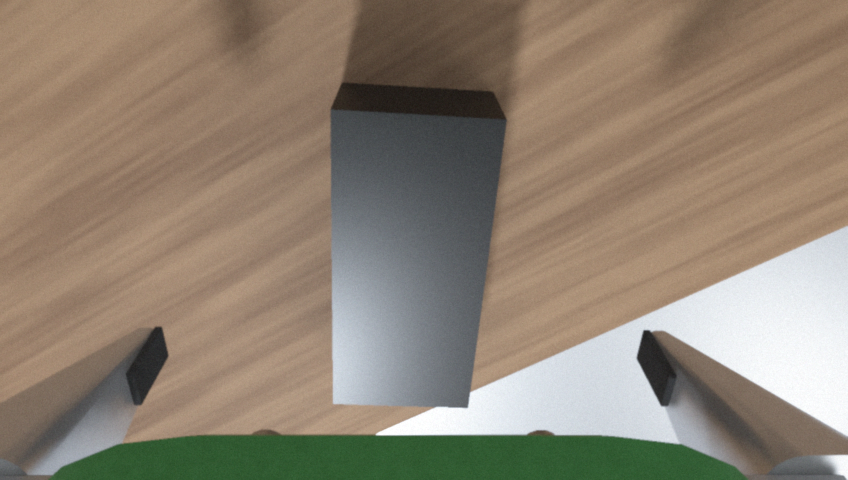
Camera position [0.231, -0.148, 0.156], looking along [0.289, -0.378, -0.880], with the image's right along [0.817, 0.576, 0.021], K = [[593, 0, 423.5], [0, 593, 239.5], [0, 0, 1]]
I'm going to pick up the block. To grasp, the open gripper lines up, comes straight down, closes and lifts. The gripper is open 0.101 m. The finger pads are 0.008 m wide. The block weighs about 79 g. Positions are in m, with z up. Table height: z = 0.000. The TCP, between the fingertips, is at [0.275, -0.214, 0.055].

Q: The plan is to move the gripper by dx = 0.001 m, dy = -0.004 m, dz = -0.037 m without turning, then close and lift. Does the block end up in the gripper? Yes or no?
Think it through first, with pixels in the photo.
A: Open fingertips: [215, 265] and [587, 269]
Their height above the table: 0.018 m
Way in: clear.
The fingers overlap it by 0.008 m from their tips.
Width at the pads: 0.039 m
Once gripped, the pads press on it head-on.
Weight: about 79 g
Center of mass: [409, 255], 0.001 m horizontally from the middle of where it's gripped
The pads can hold that.
Answer: Yes

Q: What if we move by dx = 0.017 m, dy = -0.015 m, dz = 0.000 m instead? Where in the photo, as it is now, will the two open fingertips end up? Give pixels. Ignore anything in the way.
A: [210, 417] and [646, 418]

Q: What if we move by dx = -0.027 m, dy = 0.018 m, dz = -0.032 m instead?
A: [140, 154] and [567, 160]

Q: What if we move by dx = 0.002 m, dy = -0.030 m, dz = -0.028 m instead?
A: [163, 353] and [531, 355]
